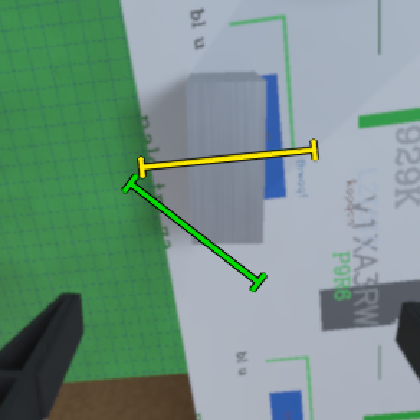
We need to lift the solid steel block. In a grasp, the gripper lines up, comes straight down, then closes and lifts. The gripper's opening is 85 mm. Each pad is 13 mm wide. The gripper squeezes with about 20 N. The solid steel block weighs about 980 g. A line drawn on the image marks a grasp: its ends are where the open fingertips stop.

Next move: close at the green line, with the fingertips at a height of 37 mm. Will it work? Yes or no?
No
